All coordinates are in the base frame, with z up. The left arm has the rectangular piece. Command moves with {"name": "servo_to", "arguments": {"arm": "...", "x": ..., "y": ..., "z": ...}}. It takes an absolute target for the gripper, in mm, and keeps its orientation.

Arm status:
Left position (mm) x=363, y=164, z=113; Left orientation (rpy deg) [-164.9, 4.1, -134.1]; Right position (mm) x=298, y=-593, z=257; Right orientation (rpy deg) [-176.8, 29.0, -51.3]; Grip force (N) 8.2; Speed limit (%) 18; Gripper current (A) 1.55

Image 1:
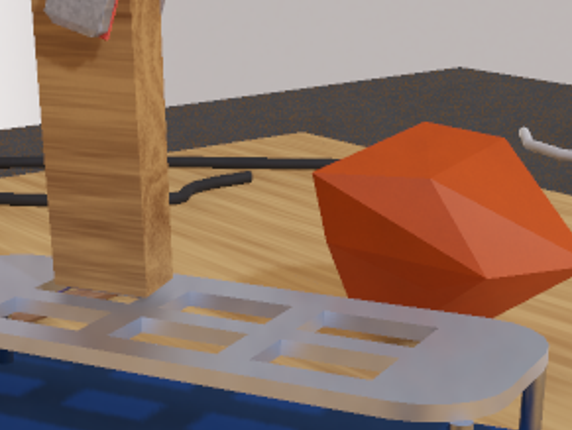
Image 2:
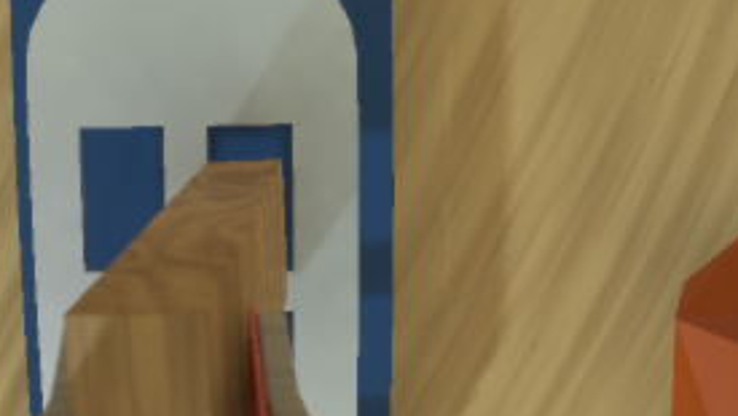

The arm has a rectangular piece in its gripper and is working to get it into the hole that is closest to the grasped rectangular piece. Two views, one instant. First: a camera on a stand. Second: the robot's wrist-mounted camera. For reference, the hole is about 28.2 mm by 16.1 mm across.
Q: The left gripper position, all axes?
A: x=363, y=164, z=113
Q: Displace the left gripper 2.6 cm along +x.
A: {"name": "servo_to", "arguments": {"arm": "left", "x": 389, "y": 164, "z": 113}}
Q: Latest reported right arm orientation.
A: [-176.8, 29.0, -51.3]
